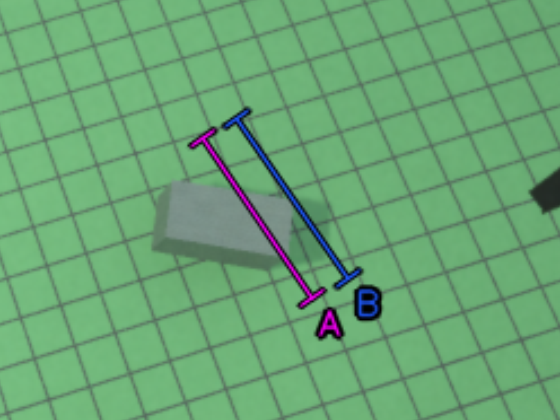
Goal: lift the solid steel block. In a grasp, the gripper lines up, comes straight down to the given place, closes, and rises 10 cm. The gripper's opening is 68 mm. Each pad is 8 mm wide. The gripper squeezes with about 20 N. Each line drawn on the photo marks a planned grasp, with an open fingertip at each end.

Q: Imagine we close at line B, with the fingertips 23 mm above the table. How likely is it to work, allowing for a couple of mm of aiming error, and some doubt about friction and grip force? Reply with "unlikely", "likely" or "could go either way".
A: unlikely
